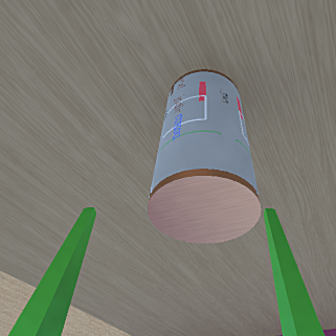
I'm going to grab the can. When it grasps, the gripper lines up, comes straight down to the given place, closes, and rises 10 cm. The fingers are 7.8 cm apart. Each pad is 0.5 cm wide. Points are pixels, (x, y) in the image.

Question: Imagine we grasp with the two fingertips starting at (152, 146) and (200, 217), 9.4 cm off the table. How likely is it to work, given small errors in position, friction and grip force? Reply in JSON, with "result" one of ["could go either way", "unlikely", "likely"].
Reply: {"result": "could go either way"}
